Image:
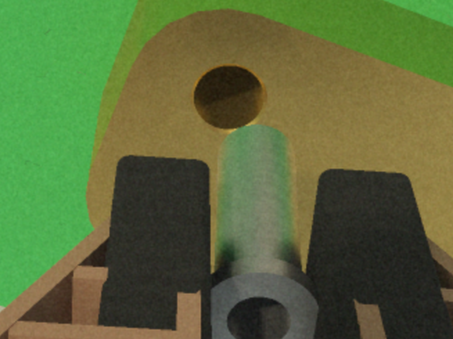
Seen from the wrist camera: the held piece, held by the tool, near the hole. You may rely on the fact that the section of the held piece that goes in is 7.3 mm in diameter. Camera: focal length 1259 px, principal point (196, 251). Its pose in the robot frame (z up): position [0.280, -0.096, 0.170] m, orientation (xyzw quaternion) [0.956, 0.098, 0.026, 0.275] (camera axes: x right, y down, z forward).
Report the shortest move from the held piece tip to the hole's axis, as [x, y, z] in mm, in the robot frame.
[-1.7, -2.8, 0.0]
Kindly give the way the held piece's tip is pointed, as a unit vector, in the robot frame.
[0.01, 0.07, -1.00]
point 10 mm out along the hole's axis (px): (230, 141)
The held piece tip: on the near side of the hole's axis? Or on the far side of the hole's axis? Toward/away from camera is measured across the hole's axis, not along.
near side
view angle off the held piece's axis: 31.9°
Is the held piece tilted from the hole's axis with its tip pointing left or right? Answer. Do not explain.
right
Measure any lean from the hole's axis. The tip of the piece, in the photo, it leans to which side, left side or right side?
right
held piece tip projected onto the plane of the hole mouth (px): (250, 78)
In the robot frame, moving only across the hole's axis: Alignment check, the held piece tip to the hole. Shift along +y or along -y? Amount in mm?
-y, 2.8 mm
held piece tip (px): (256, 157)
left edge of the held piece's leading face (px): (217, 159)
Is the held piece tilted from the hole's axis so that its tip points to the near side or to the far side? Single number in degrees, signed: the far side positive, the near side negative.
-3.9
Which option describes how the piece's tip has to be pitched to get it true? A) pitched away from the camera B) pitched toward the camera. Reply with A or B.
A
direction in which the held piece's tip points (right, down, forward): [0.03, -0.59, 0.81]
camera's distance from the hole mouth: 13.6 cm
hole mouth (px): (228, 99)
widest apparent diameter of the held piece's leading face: 77 px
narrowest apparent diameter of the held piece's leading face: 65 px
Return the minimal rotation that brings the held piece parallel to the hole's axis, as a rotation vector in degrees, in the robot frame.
[-4, 1, 0]
